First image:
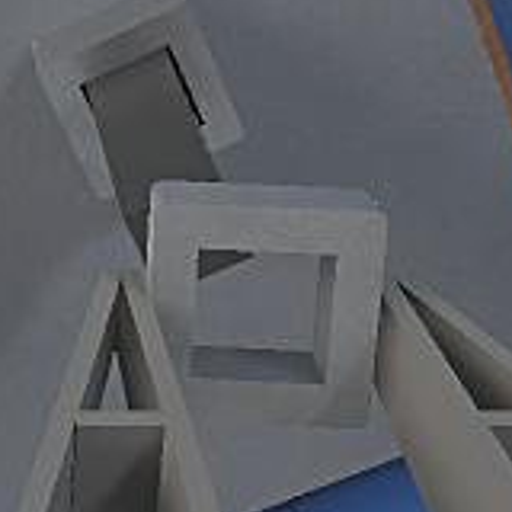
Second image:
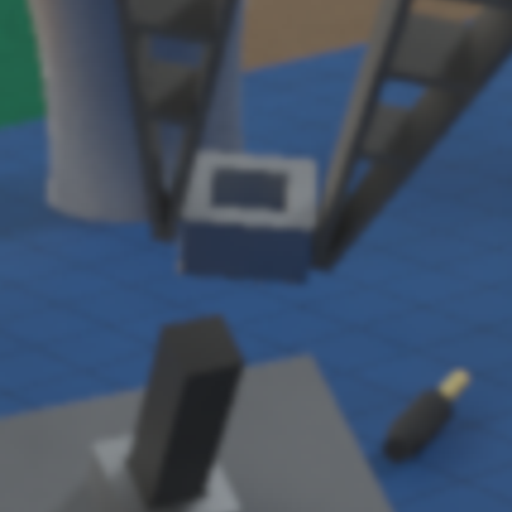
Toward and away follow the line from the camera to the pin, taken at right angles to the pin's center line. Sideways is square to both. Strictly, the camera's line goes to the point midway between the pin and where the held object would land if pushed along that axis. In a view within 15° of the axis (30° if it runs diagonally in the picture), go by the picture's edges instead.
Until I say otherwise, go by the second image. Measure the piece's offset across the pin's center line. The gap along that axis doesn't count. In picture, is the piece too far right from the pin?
Yes

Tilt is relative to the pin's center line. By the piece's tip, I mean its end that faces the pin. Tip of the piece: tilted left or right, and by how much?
Right by 9°

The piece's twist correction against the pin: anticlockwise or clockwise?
The twist correction is anticlockwise.

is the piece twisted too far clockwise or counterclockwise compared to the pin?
clockwise

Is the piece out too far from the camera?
Yes

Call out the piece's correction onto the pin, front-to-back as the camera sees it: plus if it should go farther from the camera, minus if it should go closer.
-4.3 mm

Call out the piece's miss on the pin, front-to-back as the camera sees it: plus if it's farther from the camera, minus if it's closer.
+4.3 mm

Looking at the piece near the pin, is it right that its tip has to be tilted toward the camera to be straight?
No

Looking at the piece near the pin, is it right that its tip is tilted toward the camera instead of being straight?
Yes

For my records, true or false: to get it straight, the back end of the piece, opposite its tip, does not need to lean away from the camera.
True
